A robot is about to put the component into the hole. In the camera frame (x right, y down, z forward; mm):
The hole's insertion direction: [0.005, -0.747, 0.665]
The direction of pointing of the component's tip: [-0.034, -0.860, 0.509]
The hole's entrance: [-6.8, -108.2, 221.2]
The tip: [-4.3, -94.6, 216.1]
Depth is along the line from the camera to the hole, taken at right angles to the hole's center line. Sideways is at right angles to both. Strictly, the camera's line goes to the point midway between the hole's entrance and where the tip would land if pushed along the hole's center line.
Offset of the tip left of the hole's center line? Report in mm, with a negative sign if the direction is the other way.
-2.9
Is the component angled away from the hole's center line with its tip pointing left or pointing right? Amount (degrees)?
left, 3°
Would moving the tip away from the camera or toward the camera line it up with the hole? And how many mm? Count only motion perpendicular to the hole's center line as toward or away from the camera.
toward, 5.1 mm
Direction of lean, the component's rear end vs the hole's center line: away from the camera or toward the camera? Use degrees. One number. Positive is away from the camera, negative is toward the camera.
11
